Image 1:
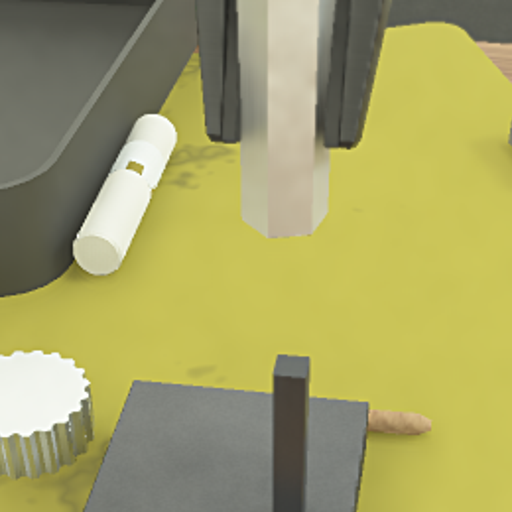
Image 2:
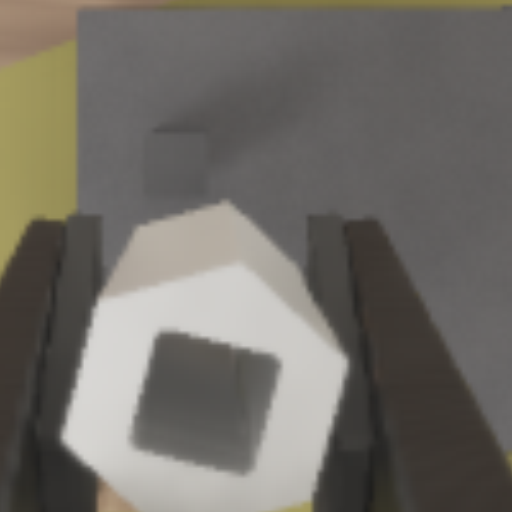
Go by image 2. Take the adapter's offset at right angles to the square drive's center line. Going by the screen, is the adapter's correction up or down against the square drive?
The correction is up on the screen.
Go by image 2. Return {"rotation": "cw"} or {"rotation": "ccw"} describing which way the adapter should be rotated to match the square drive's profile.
{"rotation": "ccw"}
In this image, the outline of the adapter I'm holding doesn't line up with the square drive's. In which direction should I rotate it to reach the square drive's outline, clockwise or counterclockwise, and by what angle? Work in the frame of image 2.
Counterclockwise, 14°.
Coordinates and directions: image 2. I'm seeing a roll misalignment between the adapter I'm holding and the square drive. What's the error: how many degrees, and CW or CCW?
14° CW
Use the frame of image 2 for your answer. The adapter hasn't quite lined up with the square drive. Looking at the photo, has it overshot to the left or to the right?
It has overshot to the right.
